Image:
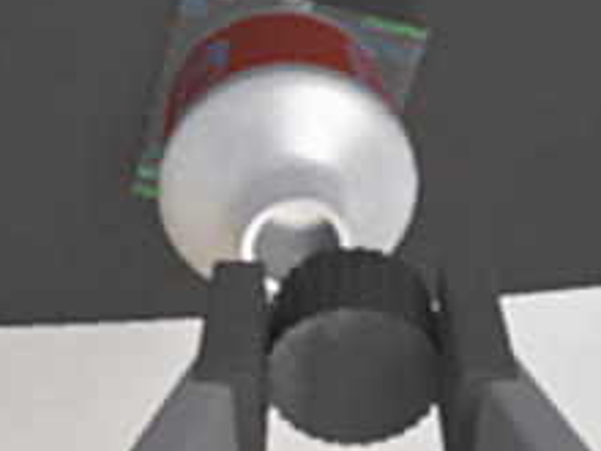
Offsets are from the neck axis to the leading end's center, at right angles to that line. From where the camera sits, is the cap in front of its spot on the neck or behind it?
in front
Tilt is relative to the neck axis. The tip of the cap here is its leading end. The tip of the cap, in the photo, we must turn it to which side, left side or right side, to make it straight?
left
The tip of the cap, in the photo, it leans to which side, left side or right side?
right
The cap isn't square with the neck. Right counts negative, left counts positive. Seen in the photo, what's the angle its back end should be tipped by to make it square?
-6°
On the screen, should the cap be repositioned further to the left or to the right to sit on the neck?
It should be repositioned further to the left.
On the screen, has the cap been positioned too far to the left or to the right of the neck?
It has been positioned too far to the right.
